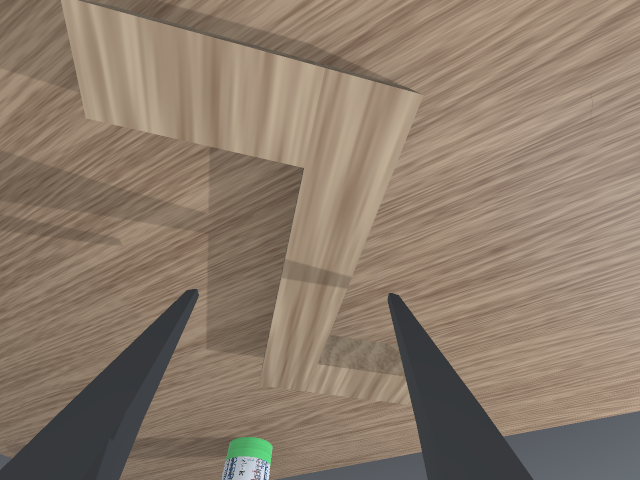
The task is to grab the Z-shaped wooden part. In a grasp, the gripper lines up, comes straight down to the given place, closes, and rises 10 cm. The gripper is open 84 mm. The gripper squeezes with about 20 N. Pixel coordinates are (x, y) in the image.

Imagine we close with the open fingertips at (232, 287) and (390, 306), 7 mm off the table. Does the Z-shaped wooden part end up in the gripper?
Yes
